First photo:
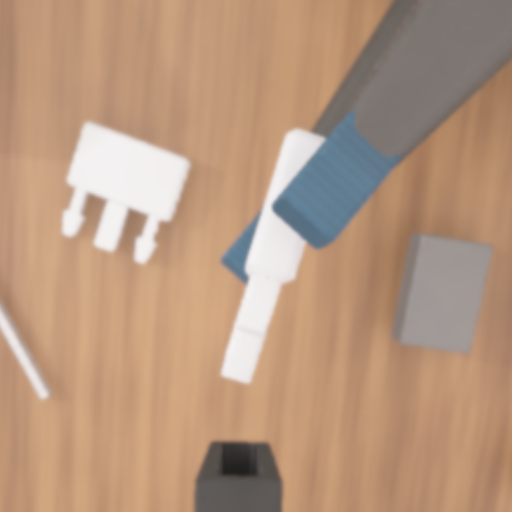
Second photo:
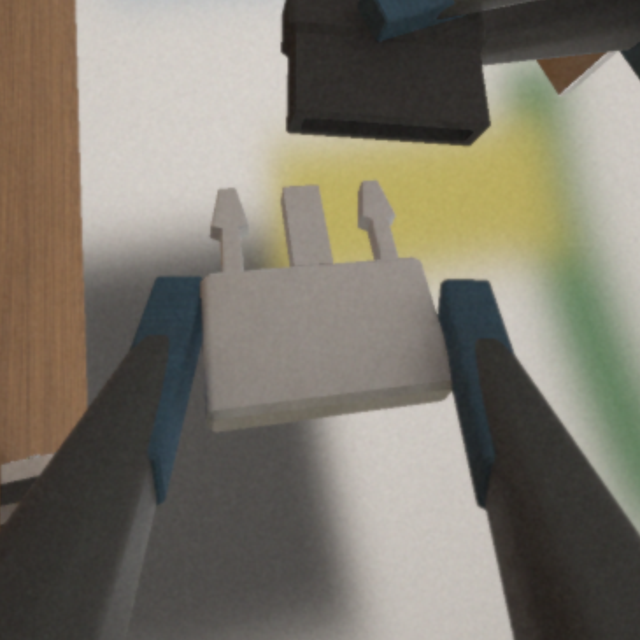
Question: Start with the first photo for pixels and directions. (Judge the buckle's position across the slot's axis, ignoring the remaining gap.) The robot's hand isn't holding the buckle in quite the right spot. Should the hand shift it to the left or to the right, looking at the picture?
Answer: It should shift it to the right.

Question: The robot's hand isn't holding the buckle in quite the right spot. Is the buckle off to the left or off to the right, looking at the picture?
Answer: It's off to the left.

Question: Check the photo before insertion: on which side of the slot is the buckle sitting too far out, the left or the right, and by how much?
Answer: The left, 0.9 mm

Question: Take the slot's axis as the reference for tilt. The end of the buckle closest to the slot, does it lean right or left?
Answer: It leans left.

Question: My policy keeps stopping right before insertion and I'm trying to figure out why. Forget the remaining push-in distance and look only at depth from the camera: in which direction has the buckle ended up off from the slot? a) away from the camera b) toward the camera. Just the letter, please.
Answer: a

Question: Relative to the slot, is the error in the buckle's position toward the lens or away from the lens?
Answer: Away from the lens

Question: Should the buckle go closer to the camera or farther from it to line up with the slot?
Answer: Closer

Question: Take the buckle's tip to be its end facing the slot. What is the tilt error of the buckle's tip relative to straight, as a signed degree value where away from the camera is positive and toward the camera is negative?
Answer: +7°

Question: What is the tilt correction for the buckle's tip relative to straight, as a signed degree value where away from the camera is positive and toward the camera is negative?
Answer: -7°

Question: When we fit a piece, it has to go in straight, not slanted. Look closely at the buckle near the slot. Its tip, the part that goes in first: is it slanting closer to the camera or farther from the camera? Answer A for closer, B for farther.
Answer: B
